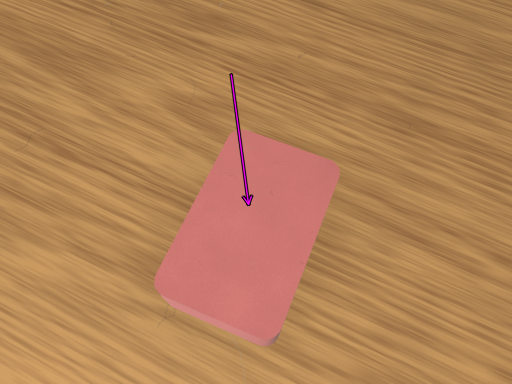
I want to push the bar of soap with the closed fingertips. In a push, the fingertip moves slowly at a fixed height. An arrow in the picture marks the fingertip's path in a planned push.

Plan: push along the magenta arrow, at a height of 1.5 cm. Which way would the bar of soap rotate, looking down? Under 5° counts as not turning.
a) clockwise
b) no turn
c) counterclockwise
b
